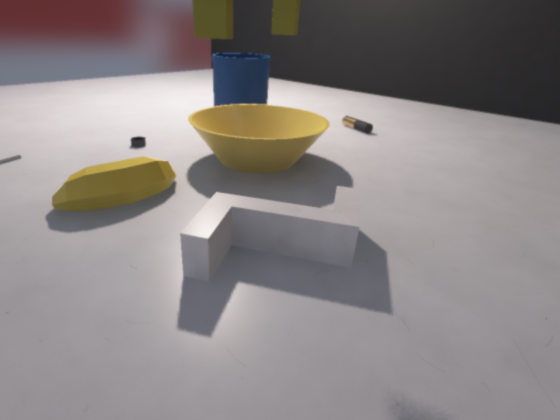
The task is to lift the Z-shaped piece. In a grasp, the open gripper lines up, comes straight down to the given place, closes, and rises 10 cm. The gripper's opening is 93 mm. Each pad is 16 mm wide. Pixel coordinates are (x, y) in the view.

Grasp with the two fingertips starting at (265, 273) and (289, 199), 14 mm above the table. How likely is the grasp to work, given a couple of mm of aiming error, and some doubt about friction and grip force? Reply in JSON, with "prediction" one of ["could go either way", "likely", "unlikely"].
{"prediction": "likely"}
